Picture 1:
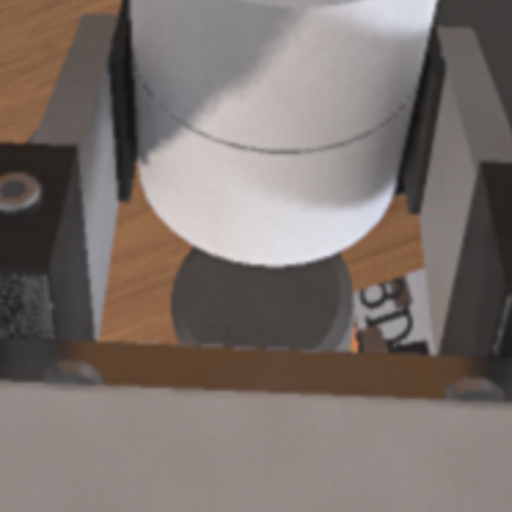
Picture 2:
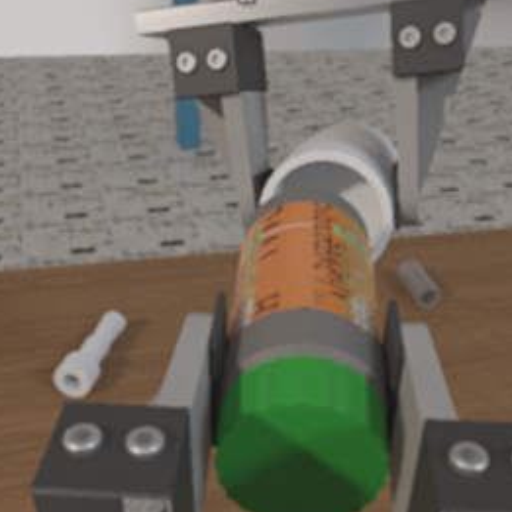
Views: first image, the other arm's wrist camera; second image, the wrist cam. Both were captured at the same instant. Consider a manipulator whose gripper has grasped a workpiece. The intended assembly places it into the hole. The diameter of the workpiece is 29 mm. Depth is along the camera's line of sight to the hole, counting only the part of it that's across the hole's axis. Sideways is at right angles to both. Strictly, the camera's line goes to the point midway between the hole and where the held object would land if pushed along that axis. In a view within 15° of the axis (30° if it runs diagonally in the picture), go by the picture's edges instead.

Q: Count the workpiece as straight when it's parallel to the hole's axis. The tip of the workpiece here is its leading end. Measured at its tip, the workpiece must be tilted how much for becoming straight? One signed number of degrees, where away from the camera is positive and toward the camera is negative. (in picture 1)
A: +12°
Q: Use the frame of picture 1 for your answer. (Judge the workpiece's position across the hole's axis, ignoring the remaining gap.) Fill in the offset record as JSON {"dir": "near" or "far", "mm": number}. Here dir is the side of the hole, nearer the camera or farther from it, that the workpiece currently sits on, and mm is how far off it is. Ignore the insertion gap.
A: {"dir": "near", "mm": 3.1}
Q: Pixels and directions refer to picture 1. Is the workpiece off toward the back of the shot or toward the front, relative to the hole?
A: Toward the front
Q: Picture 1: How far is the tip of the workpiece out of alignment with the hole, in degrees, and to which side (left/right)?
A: 8 degrees, left
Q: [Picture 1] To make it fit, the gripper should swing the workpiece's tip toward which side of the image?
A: Right
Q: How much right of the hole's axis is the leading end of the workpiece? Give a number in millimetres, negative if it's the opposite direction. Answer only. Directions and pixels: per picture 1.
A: 0.6
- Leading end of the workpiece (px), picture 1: (259, 292)
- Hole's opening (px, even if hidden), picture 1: (267, 160)
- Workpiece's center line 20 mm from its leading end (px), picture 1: (271, 337)
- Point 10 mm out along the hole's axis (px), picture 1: (263, 204)
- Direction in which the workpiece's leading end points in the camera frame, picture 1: [-0.12, -0.55, -0.83]
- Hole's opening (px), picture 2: (324, 219)
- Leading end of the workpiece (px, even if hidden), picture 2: (306, 241)
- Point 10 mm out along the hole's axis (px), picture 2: (318, 230)
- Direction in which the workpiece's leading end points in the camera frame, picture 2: [0.05, -0.62, 0.79]
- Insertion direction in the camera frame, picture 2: [0.21, -0.46, 0.86]
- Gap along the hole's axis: 28.1 mm
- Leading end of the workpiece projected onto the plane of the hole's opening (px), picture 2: (324, 207)
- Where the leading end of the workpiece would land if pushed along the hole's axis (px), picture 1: (270, 177)
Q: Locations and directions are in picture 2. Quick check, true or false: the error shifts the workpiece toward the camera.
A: True
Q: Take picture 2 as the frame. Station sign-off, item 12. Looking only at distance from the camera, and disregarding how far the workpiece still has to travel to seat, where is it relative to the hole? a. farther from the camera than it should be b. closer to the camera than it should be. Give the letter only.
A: b
